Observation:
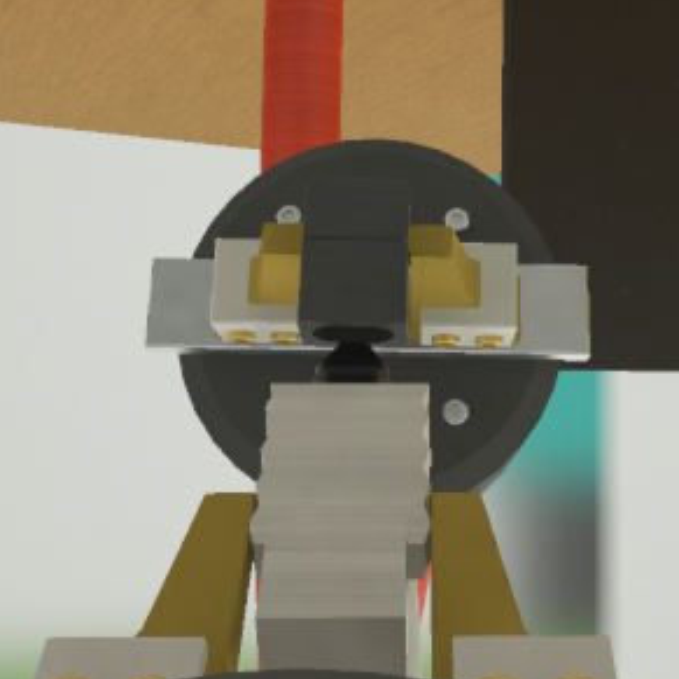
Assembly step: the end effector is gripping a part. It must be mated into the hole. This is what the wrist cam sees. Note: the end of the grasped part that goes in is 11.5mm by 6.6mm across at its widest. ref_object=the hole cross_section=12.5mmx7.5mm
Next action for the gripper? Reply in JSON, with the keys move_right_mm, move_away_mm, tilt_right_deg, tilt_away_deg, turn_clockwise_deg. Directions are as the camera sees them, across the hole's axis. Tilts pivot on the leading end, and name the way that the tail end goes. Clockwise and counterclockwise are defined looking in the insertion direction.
{"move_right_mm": -0.2, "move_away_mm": -4.3, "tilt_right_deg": 1, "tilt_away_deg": 32, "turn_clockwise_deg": 0}
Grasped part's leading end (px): (354, 349)
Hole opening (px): (353, 334)
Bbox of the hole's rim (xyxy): [312, 326, 393, 342]
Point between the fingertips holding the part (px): (343, 503)
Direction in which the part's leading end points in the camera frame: [-0.01, -0.55, 0.84]
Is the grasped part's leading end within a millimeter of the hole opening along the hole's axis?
Yes
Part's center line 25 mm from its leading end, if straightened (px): (346, 513)
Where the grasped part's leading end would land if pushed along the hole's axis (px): (354, 343)
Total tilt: 32.2°
